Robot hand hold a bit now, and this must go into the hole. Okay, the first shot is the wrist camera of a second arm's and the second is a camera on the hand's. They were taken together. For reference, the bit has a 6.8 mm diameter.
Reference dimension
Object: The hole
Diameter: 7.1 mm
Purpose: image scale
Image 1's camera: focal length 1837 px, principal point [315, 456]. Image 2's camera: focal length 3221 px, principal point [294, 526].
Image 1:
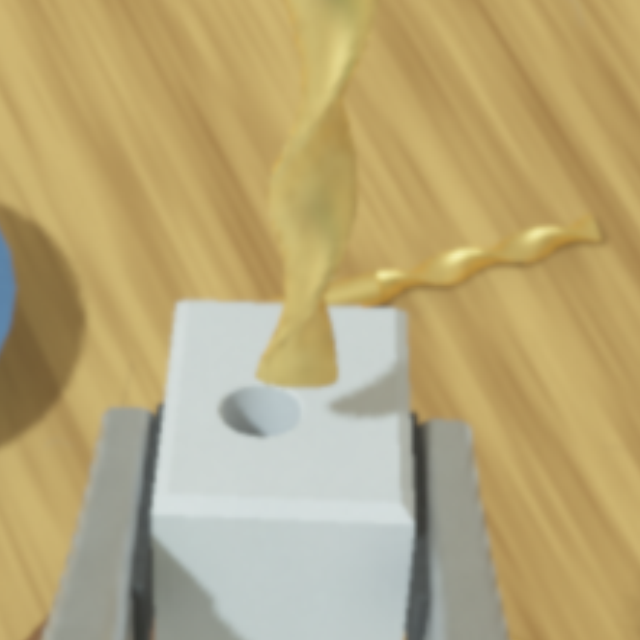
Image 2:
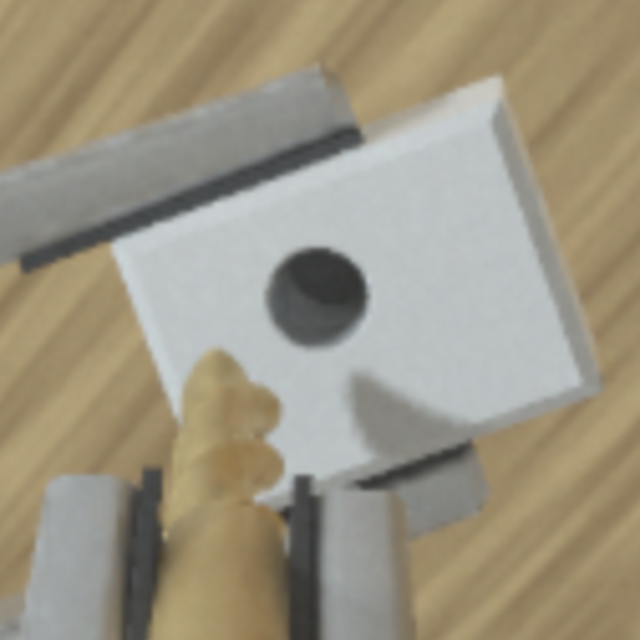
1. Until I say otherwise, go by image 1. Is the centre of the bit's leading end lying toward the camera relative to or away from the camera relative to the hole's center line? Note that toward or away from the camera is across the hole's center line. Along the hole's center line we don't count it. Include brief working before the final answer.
Leading end at [296, 377], hole at [261, 409]
Gap along the axis ≈ 9.0 mm
Pushed straight in, it lands at [292, 462]
Its miss has a component of 52.3 px toward the camera
Scale that way ≈ 7.65 px/mm
Offset = 52.3 / 7.65 = 6.8 mm
So: Toward
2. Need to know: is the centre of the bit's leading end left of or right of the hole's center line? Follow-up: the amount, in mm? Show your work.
Leading end at [296, 377], hole at [261, 409]
Gap along the axis ≈ 9.0 mm
Pushed straight in, it lands at [292, 462]
Its miss has a component of 33.5 px right
Scale that way ≈ 11.76 px/mm
Offset = 33.5 / 11.76 = 2.8 mm
So: 2.8 mm right
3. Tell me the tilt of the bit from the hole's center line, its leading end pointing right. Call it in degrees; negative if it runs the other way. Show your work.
Leading end at [296, 377]
30 mm back along its center line: [327, 28]
If it were straight, that would be at [310, 39]
The difference has a component of 17.0 px right
At about 14.26 px/mm, that's 17.0 / 14.26 = 1.2 mm
Its rear end leans asin(1.2 / 30) = 2° that way, so its leading end points left
So: -2
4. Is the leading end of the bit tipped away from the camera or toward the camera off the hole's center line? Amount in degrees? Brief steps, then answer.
If it were straight, the bit would be seen about 51° from end-on
It's seen about 55° from end-on
Its rear end leans 55 - 51 = 4° away from the camera, so its leading end points toward the camera
So: 4° toward
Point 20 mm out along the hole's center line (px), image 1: [266, 213]
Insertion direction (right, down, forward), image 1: [-0.04, 0.75, 0.66]
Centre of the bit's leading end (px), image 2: [231, 394]
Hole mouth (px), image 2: [318, 299]
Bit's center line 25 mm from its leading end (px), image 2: [227, 473]
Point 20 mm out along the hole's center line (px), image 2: [301, 344]
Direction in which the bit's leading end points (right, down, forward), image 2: [-0.01, -0.23, 0.97]
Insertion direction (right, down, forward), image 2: [0.06, -0.21, 0.98]
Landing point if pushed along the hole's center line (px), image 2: [242, 371]
